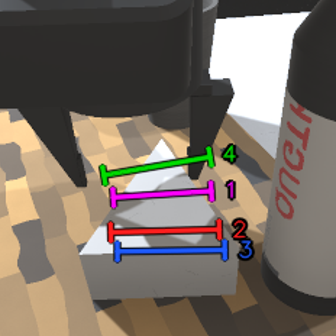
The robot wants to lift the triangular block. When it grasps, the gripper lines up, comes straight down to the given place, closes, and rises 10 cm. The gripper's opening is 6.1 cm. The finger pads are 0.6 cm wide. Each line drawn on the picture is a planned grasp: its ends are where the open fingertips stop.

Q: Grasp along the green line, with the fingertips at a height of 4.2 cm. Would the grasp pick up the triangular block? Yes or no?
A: No
